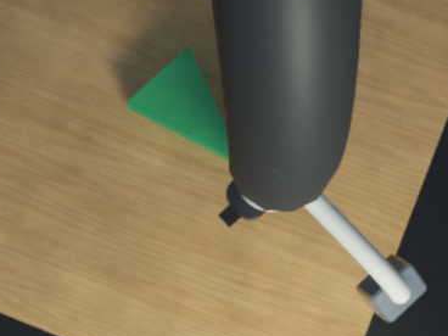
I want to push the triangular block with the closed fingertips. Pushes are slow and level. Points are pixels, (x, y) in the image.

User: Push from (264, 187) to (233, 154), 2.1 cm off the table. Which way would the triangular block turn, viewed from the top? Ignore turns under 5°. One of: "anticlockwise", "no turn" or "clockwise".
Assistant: no turn
